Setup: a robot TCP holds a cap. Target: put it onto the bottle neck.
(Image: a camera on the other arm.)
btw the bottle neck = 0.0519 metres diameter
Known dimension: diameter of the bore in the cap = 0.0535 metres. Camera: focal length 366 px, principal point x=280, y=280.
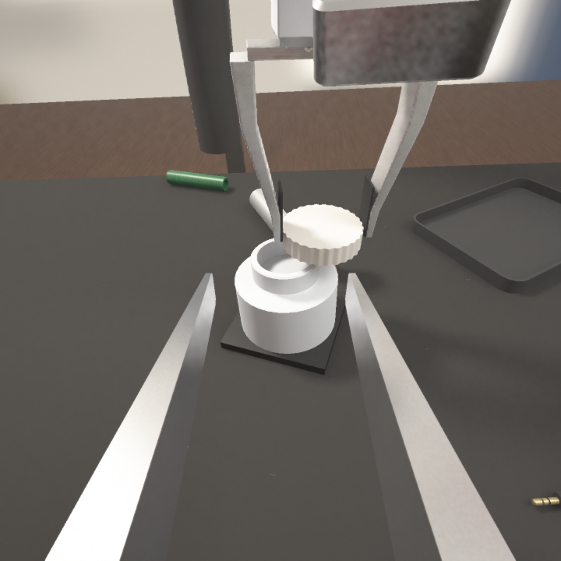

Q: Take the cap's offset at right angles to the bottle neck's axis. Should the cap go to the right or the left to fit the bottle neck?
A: It should go to the left.

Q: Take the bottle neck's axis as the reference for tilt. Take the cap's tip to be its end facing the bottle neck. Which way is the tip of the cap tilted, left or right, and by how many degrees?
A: Left, 2.4 degrees

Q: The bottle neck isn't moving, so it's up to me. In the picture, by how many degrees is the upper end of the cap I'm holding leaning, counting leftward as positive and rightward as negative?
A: -2.4°

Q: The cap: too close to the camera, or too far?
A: Too far
